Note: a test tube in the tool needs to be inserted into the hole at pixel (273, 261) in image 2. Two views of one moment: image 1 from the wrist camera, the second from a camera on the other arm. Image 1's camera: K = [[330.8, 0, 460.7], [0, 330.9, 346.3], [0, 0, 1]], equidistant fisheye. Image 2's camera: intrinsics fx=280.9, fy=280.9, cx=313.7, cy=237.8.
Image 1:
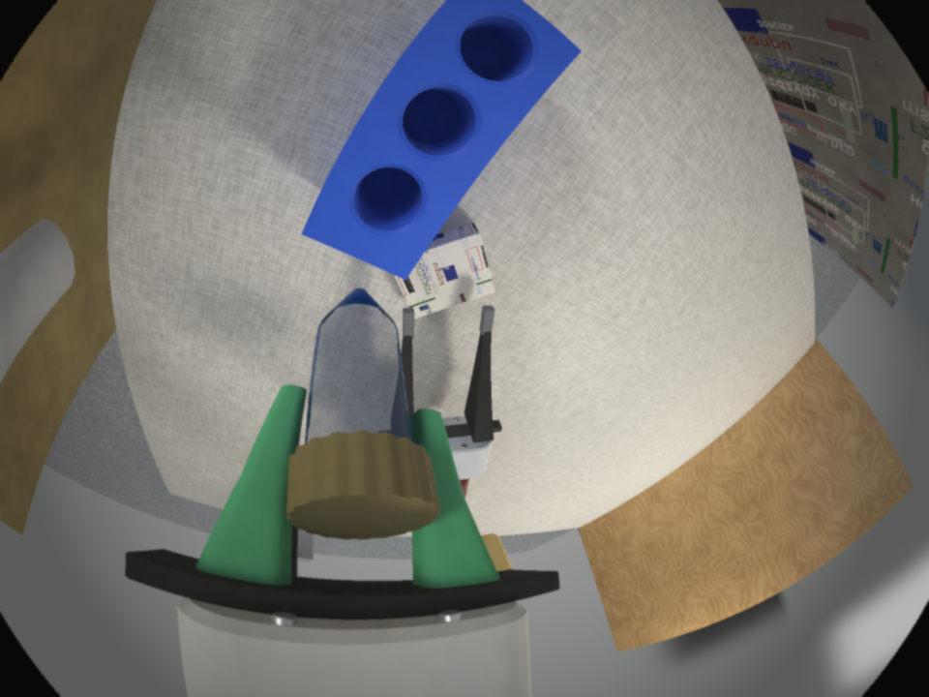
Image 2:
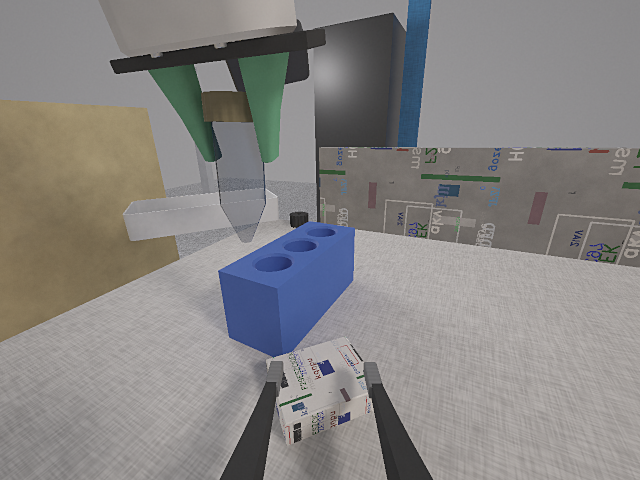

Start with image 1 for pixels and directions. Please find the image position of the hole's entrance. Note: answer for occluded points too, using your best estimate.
(388, 201)

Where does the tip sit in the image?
(359, 295)

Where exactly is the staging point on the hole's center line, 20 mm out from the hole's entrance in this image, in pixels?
(387, 217)

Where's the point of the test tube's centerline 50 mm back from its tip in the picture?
(357, 398)

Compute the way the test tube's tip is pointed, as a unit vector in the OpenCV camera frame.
[-0.21, -0.69, 0.70]

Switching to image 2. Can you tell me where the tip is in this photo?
(246, 240)

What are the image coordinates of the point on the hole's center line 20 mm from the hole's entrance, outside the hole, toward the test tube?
(271, 237)

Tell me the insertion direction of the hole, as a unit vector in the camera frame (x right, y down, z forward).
[0.02, 0.93, 0.36]

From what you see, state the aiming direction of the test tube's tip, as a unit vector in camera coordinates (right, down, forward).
[-0.02, 0.93, 0.38]

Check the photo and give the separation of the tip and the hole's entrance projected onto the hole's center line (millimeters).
29 mm

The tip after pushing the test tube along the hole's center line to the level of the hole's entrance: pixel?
(251, 280)

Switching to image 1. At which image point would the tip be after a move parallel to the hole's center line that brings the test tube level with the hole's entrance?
(364, 260)

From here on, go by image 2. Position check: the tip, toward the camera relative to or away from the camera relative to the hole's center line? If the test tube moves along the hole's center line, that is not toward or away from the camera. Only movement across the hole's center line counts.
toward

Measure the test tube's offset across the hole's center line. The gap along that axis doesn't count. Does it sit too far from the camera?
No.

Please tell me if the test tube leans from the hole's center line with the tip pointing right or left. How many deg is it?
left, 2°

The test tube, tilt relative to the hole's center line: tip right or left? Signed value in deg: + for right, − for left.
-2

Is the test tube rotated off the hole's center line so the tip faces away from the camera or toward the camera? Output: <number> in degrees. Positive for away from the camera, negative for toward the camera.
1

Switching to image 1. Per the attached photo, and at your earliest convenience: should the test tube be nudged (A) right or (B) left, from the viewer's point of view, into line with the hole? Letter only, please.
A

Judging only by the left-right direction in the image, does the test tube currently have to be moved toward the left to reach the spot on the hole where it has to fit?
No

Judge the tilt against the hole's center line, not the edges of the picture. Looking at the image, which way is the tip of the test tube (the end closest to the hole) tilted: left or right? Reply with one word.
left
